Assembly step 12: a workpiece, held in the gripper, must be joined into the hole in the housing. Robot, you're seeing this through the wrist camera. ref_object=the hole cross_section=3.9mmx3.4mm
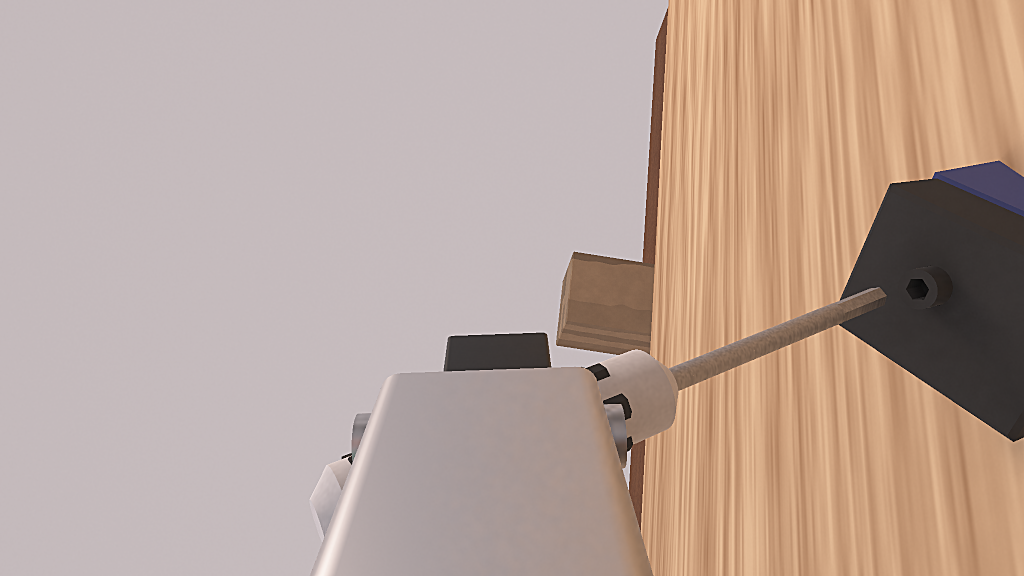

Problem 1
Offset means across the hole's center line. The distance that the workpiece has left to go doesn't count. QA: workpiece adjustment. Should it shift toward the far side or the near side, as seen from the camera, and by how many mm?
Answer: Near side, 3.7 mm
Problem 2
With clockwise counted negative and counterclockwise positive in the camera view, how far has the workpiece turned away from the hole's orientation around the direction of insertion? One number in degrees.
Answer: +5°
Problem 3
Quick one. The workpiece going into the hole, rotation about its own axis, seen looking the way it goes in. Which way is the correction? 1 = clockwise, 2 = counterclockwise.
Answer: 1
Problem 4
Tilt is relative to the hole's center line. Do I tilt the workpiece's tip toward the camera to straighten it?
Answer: No.
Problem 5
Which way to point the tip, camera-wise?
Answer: Away from the camera.
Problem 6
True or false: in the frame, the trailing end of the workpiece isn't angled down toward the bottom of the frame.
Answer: False
